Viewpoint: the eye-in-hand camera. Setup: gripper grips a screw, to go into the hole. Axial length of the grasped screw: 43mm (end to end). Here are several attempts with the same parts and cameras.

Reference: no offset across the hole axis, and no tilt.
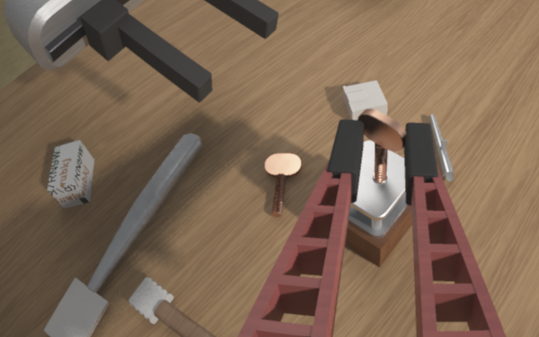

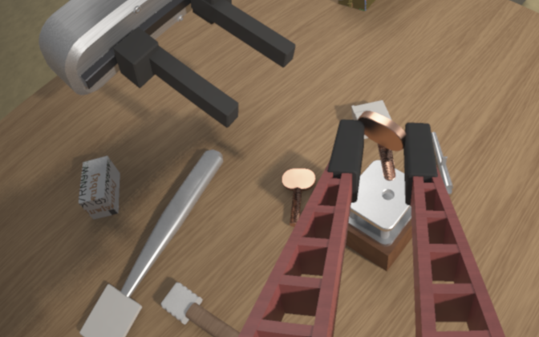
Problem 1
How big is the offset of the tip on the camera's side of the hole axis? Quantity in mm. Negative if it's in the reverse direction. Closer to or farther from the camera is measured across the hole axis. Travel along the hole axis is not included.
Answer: 7.5
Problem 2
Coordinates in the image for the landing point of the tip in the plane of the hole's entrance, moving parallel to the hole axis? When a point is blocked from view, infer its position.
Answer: [387, 206]

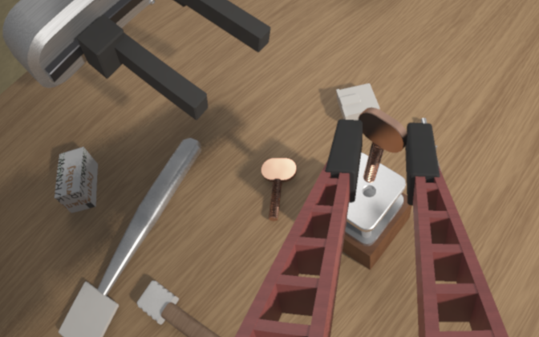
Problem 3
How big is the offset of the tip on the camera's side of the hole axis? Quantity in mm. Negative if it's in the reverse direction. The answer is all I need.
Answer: 0.2
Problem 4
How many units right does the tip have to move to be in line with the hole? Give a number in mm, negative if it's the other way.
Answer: 0.0
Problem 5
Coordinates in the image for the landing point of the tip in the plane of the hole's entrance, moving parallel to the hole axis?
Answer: [369, 191]
